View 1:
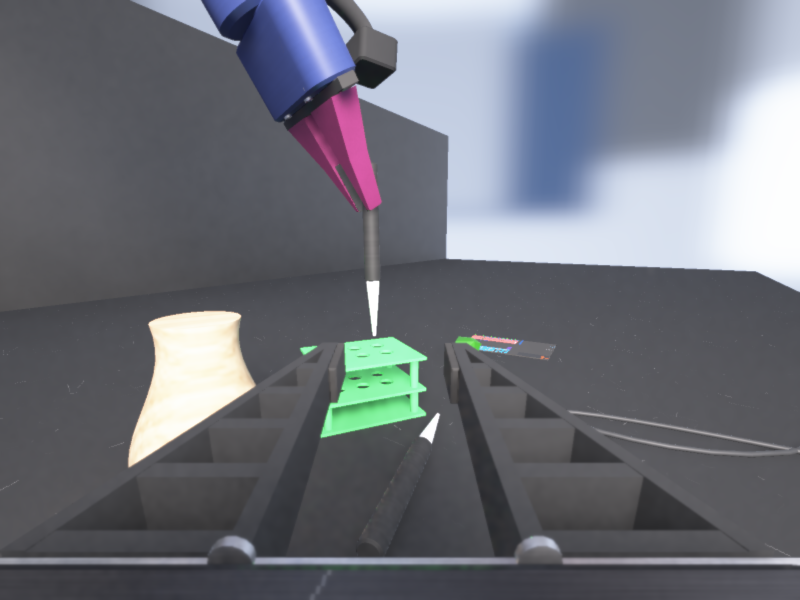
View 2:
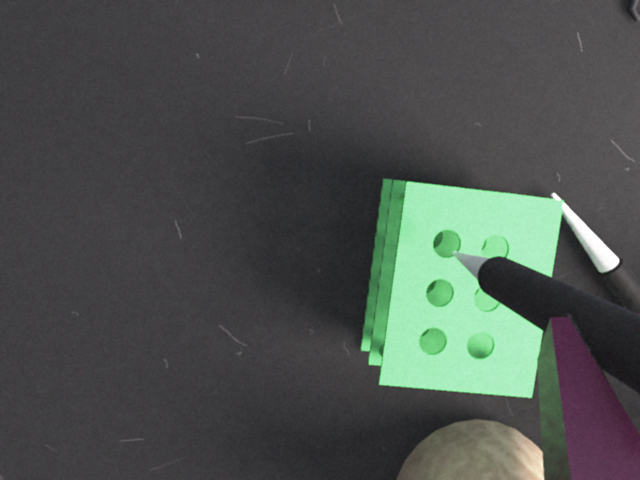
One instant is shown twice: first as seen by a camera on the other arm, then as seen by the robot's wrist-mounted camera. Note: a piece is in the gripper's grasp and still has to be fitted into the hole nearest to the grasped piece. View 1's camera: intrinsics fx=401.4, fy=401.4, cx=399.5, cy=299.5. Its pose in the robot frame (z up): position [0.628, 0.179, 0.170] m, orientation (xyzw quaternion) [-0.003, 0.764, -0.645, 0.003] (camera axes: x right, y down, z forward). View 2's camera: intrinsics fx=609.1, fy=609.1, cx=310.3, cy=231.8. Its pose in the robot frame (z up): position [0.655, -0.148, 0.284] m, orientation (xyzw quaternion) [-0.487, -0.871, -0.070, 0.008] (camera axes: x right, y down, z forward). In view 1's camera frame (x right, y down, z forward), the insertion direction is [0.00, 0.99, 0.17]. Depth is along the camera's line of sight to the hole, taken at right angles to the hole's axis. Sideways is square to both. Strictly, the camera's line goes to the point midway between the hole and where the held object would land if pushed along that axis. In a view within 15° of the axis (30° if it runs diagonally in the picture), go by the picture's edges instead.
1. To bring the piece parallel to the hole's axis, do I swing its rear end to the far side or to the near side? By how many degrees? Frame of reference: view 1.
Near side, 2°

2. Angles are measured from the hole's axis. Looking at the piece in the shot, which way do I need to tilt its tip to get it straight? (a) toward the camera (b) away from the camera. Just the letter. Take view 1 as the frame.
b

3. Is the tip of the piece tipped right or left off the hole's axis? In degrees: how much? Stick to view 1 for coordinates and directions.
Right, 1°

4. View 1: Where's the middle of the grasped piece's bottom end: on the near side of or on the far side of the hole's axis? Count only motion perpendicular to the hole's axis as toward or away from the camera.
Near side

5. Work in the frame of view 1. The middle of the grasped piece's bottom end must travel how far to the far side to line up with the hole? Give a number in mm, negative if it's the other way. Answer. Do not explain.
1.2
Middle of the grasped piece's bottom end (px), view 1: (374, 335)
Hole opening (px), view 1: (377, 345)
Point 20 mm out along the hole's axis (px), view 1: (376, 316)
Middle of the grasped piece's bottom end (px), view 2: (454, 253)
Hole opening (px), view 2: (446, 243)
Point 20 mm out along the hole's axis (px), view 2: (467, 253)
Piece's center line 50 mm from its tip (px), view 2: (517, 287)
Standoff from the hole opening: 7.6 mm
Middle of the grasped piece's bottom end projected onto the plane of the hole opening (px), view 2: (447, 250)
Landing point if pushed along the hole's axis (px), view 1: (374, 346)

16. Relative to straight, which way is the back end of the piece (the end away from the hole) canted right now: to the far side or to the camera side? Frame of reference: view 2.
Camera side

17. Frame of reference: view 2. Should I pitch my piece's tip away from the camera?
No.
